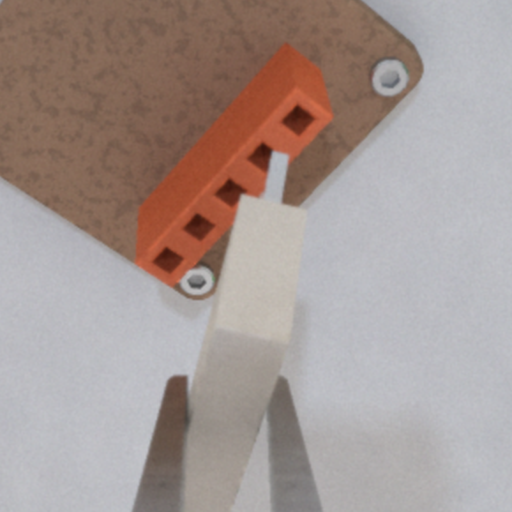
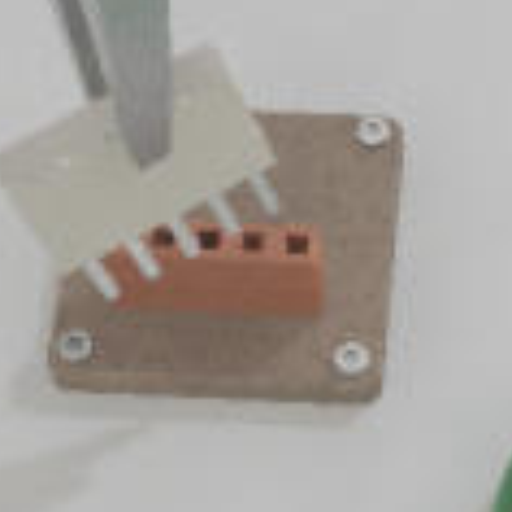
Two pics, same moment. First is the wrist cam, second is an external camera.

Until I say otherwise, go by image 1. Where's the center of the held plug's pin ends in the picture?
(256, 238)

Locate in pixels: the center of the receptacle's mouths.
(230, 194)

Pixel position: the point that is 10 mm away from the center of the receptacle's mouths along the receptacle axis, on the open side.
(233, 227)

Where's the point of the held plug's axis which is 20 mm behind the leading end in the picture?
(239, 330)

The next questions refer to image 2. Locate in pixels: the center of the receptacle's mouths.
(207, 238)

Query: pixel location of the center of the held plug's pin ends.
(193, 250)

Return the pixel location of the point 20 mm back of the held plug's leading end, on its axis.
(151, 184)

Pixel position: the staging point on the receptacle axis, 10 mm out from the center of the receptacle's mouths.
(201, 207)

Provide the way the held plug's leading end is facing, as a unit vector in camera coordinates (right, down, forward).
[0.23, 0.53, 0.82]

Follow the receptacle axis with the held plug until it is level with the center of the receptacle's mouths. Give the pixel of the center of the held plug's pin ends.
(196, 266)

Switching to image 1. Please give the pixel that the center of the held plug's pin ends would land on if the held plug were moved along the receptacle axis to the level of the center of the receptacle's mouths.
(254, 220)

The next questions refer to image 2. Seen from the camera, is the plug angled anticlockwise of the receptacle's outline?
Yes

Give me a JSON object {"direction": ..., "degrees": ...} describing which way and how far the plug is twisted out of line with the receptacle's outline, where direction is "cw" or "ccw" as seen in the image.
{"direction": "ccw", "degrees": 28.1}

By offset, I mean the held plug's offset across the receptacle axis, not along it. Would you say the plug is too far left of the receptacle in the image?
Yes

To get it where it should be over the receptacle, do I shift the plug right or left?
right

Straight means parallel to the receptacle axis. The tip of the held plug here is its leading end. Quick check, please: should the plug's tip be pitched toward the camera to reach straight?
No

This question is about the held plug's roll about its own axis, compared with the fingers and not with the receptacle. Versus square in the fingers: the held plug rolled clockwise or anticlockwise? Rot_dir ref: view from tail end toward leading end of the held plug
Clockwise

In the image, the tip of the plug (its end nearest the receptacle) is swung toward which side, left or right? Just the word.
right

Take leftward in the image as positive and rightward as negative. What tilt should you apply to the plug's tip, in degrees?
13.2°

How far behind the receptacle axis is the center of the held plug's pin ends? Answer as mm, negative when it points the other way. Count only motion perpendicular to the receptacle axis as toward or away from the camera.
-5.4

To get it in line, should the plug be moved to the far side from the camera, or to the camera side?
To the far side from the camera, 5.4 mm.

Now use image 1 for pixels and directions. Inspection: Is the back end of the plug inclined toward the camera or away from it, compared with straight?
The back end is inclined 9.2° away from the camera.
